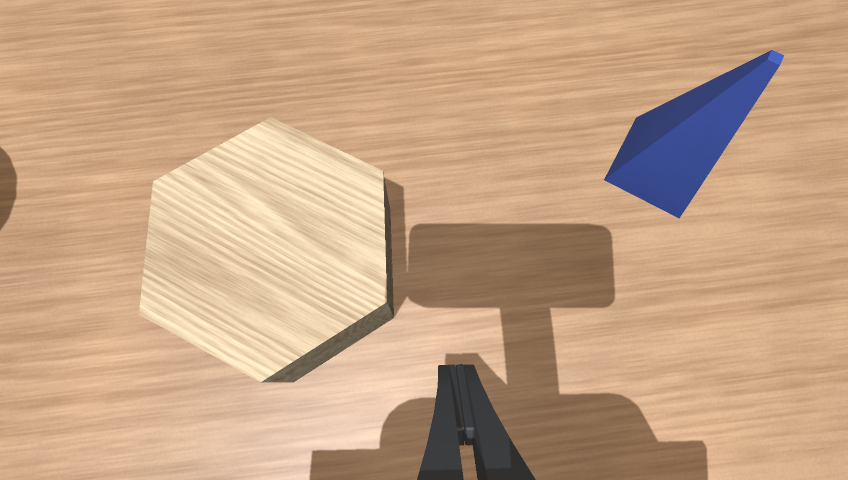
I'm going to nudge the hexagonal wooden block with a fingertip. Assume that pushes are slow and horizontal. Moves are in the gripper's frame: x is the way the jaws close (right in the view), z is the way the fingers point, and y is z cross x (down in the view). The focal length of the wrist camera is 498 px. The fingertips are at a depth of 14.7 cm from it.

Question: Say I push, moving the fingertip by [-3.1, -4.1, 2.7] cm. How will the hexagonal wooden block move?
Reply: It slides, and turns counterclockwise by about 25° (seen from above).

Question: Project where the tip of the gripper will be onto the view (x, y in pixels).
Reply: [351, 217]

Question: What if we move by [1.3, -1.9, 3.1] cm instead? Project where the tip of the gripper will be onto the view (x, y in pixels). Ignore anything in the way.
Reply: [487, 272]

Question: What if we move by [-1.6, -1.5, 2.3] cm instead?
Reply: [402, 292]
